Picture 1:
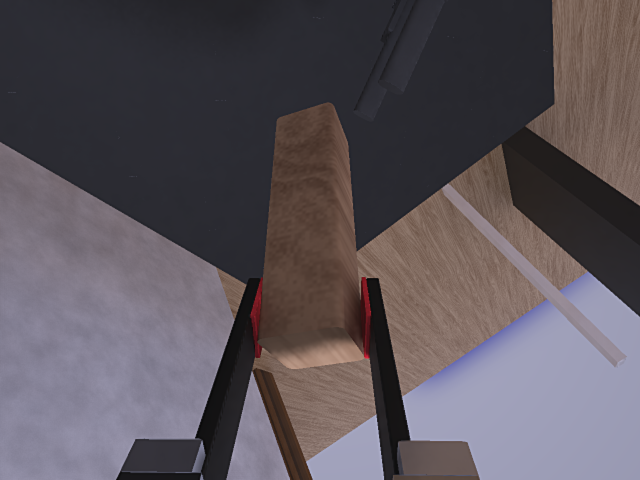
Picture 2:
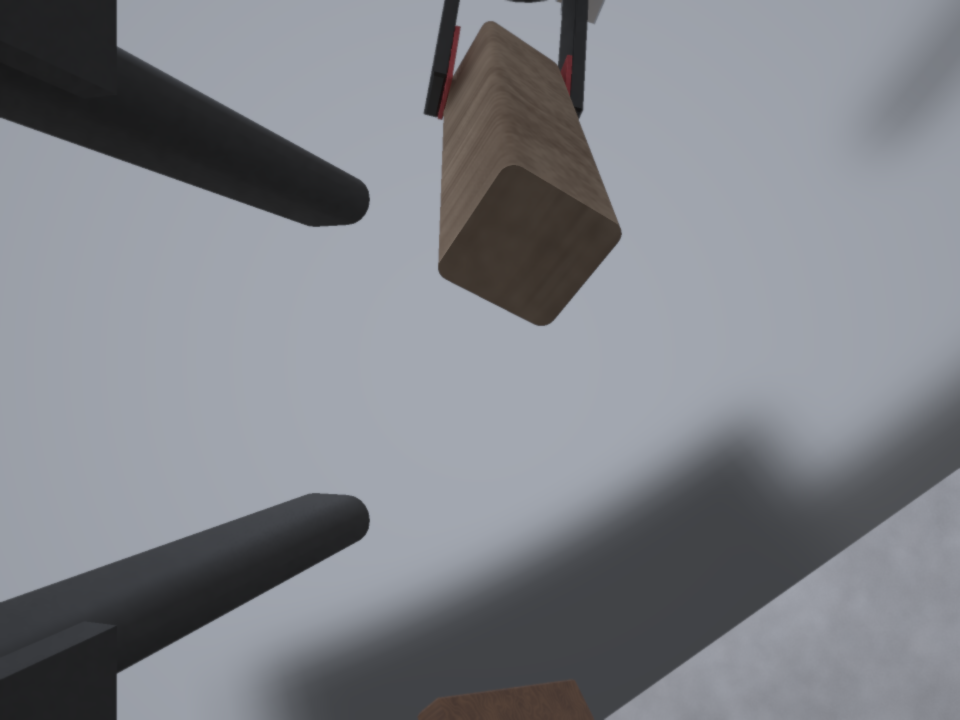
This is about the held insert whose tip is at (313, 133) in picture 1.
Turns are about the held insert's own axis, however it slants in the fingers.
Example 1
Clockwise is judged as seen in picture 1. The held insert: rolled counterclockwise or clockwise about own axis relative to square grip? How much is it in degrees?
Counterclockwise, 18°
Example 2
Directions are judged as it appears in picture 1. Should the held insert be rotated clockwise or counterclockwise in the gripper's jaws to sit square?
Clockwise
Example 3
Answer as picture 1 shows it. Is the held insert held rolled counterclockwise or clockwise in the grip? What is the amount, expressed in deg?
Counterclockwise, 18°
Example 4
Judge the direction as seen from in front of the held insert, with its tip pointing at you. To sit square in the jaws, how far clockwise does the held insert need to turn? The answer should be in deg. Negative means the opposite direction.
-18
